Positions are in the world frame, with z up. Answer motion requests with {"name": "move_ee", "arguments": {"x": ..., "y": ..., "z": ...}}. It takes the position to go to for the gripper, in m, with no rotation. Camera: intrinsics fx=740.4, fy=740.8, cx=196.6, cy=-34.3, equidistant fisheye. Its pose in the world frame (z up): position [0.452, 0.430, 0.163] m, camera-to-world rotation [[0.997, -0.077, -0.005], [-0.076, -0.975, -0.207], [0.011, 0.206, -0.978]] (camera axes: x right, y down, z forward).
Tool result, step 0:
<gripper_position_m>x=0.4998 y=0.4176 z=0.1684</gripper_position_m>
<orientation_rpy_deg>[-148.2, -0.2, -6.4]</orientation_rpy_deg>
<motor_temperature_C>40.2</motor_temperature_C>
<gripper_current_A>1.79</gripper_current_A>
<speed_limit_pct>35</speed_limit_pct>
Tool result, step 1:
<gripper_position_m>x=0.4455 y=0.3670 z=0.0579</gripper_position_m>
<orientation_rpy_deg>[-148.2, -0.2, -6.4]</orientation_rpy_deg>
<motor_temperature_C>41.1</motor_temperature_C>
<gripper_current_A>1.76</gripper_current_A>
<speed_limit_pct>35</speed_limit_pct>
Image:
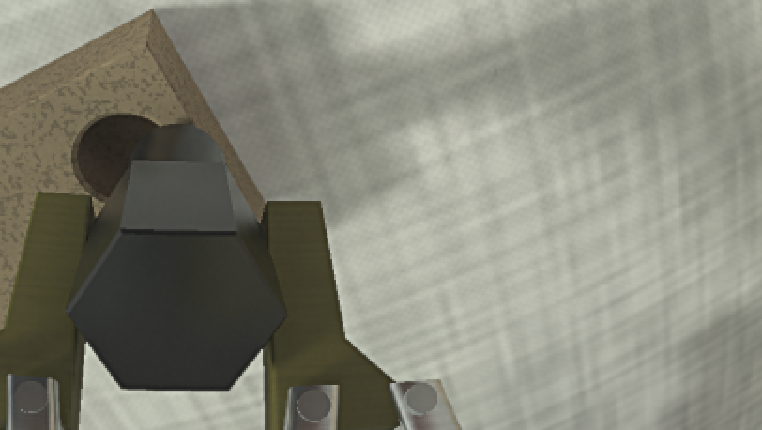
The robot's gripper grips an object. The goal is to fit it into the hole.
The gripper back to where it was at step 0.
{"name": "move_ee", "arguments": {"x": 0.4998, "y": 0.4176, "z": 0.1684}}

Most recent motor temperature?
41.1 C

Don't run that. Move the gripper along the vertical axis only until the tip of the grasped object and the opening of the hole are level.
{"name": "move_ee", "arguments": {"x": 0.4455, "y": 0.3670, "z": 0.0558}}
